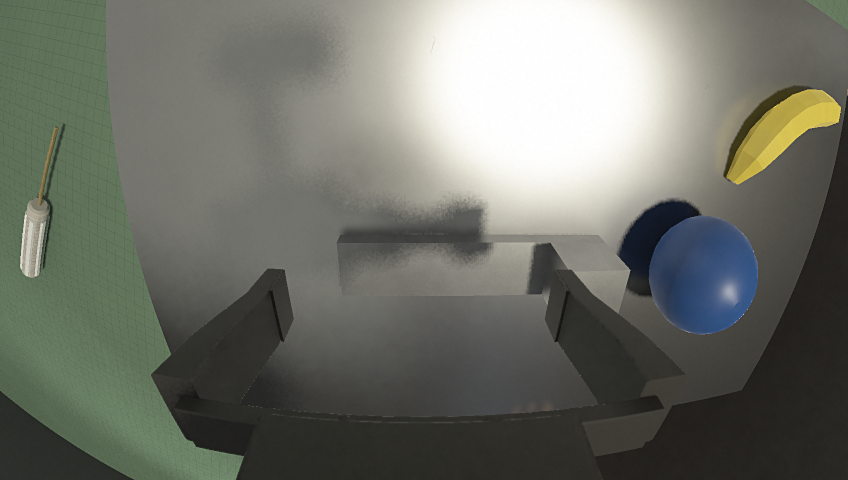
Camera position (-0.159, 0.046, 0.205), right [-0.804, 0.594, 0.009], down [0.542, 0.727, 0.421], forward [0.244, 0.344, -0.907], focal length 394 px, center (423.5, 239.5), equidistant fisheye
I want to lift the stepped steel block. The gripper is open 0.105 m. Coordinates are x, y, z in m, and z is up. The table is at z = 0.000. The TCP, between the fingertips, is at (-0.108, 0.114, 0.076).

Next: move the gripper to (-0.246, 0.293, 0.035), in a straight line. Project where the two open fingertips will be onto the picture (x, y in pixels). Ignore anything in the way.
(673, 332) and (769, 318)

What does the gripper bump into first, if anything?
The ball
